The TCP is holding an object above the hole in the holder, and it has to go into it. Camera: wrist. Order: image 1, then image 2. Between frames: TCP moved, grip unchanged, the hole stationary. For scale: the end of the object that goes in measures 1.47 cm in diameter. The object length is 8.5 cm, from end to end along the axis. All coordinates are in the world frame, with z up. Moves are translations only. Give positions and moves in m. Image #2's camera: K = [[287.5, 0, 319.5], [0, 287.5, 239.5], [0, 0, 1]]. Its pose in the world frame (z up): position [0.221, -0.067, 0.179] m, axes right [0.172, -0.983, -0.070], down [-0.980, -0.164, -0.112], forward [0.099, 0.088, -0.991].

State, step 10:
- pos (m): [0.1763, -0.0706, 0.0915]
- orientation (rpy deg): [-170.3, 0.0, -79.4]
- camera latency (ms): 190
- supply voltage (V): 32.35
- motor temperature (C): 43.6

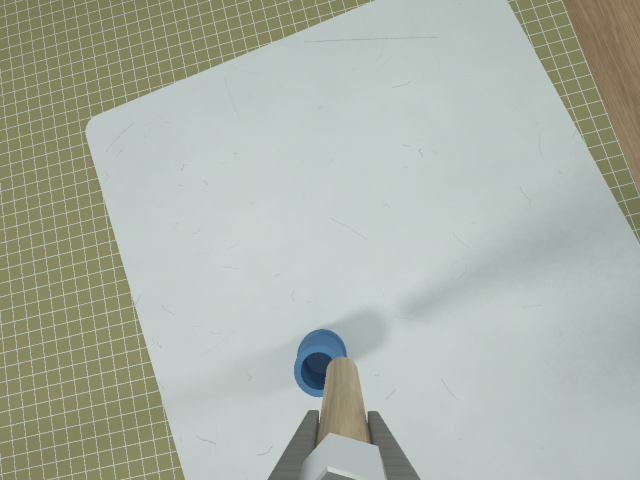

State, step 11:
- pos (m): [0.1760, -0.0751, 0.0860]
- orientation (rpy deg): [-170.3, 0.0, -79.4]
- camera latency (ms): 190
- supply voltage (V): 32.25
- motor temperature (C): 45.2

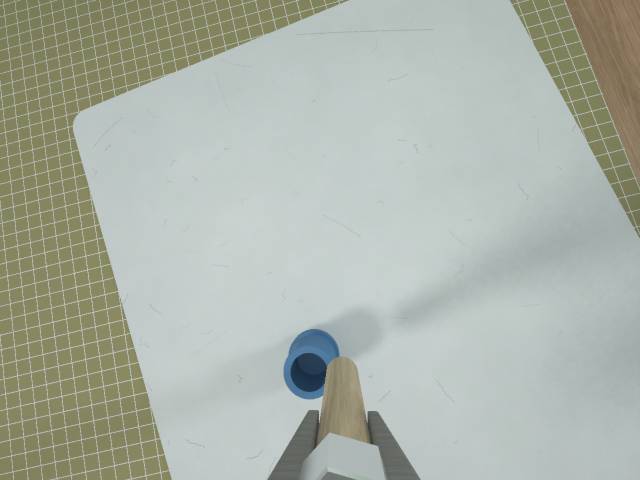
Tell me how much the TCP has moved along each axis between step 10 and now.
[-0.0003, -0.0045, -0.0055]
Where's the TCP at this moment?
[0.1760, -0.0751, 0.0860]
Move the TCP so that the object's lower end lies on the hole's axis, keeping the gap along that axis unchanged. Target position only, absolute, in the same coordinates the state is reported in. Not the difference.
[0.1706, -0.0594, 0.0860]
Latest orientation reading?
[-170.3, 0.0, -79.4]
